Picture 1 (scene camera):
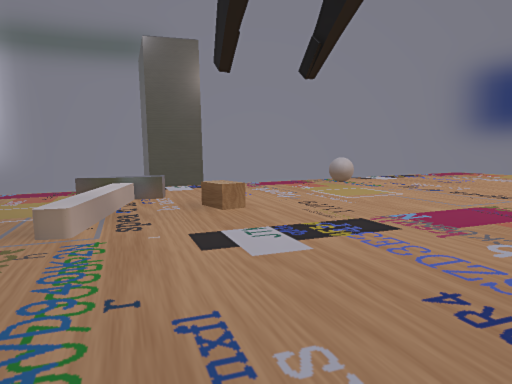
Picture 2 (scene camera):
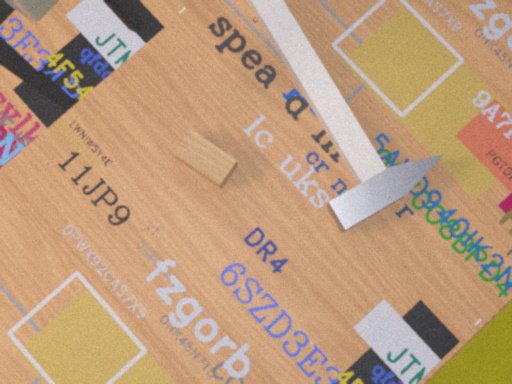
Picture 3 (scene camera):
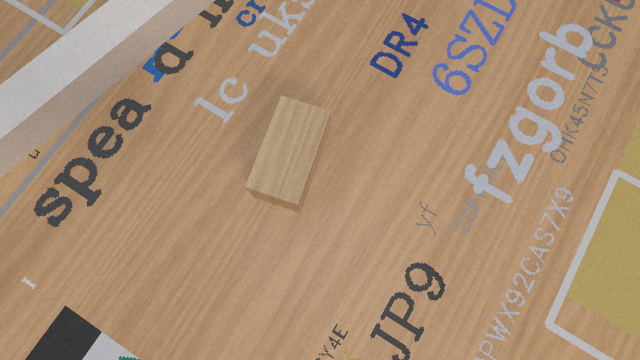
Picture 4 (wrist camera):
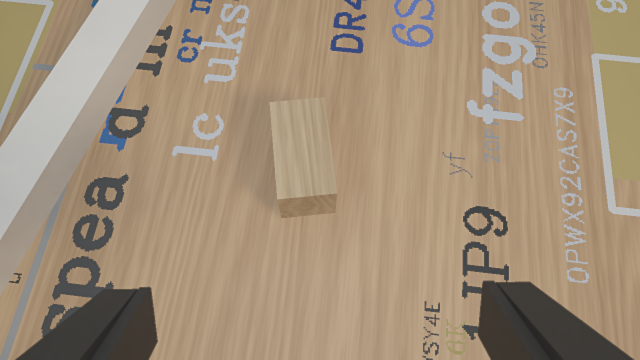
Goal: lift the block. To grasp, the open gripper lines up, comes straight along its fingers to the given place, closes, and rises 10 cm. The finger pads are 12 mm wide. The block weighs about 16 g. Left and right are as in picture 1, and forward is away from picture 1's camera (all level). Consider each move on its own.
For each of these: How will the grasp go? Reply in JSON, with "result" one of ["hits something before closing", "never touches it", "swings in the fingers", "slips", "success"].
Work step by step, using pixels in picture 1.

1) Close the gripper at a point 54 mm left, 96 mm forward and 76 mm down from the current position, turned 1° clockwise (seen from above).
Open fingertips: (182, 169) and (241, 167)
Their height above the table: 36 mm
Way in: clear.
Between the pads: nothing. They close 12 mm to the side of it.
Answer: {"result": "never touches it"}

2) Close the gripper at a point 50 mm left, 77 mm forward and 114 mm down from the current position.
Open fingertips: (184, 210) and (245, 204)
Their height above the table: -2 mm
Way in: a finger hits the table at (250, 203).
Answer: {"result": "hits something before closing"}
